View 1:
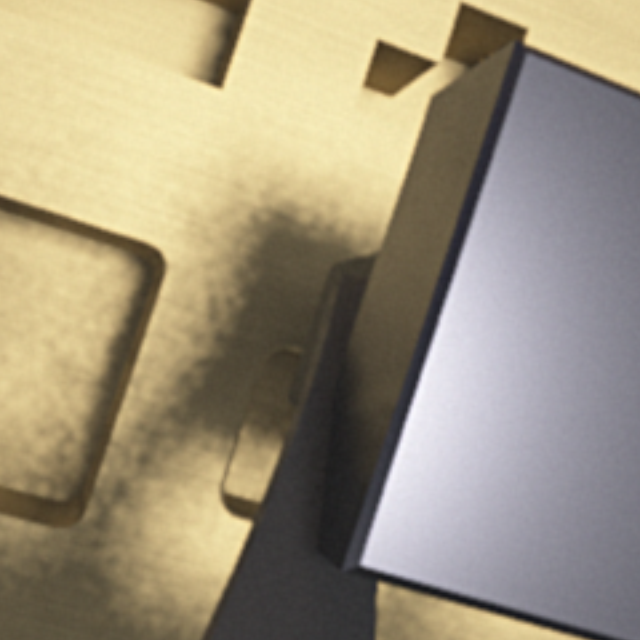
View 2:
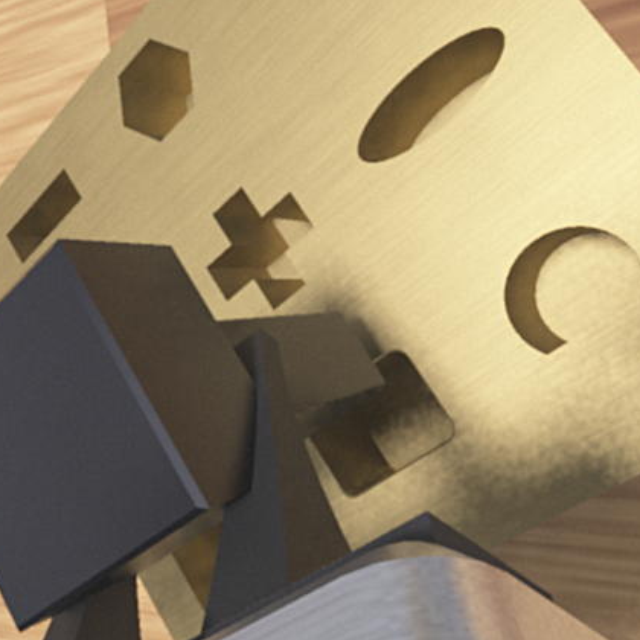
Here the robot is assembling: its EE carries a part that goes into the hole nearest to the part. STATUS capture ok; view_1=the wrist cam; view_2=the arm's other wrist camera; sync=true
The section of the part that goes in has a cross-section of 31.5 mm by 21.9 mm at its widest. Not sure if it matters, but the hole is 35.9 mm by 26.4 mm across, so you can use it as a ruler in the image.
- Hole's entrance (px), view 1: (354, 458)
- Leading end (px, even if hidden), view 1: (409, 364)
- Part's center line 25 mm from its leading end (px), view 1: (453, 368)
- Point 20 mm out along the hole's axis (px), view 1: (380, 470)
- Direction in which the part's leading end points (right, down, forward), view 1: [-0.33, 0.01, 0.94]
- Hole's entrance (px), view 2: (372, 425)
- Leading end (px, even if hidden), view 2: (315, 380)
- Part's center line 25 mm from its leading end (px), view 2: (267, 392)
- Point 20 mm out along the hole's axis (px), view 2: (341, 438)
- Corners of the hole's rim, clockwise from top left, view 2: (295, 418), (399, 345), (458, 433), (347, 500)
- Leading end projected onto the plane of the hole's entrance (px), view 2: (340, 374)
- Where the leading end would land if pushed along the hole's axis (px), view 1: (387, 362)
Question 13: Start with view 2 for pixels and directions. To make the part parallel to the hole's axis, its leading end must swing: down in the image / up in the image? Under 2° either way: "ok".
ok
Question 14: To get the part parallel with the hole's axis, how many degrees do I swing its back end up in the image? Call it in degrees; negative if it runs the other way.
0
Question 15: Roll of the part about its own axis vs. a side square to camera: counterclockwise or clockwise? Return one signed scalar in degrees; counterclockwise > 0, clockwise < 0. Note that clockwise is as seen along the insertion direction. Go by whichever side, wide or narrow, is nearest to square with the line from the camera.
20
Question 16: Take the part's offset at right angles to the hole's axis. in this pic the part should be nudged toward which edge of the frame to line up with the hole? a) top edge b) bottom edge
b
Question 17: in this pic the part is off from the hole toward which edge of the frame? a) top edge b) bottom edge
a
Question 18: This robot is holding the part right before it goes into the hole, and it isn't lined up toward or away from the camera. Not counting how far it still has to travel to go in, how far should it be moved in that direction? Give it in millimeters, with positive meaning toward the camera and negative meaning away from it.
+3.8 mm
